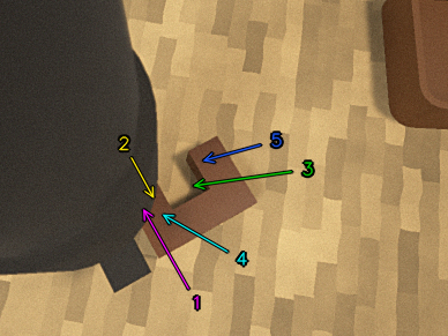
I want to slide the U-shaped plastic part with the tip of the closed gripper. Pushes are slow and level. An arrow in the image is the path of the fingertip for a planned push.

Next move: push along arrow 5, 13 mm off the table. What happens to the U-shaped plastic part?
It slides, and turns counterclockwise by about 15° (seen from above).
